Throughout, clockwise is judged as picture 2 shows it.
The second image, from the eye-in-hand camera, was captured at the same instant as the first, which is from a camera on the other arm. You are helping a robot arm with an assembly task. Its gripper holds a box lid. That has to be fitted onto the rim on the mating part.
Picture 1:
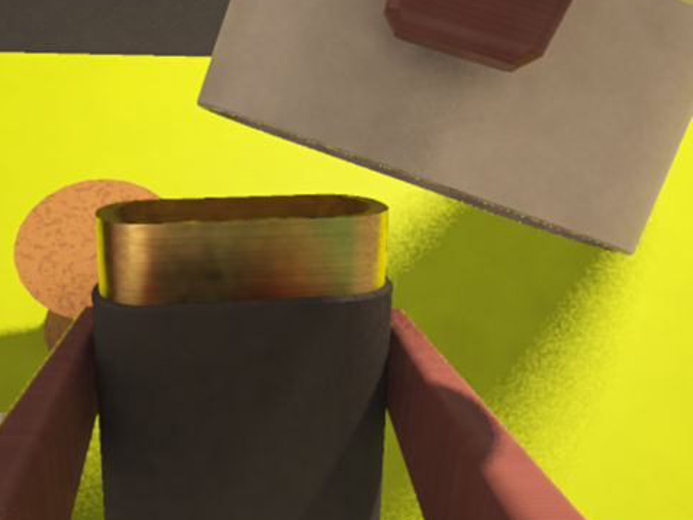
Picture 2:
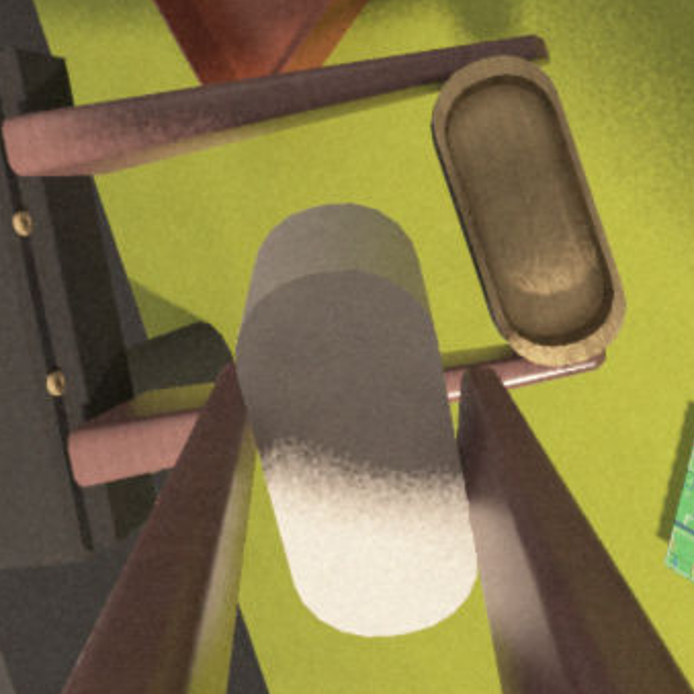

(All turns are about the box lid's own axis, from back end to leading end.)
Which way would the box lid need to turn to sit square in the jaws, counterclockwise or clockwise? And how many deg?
Clockwise, 13 deg
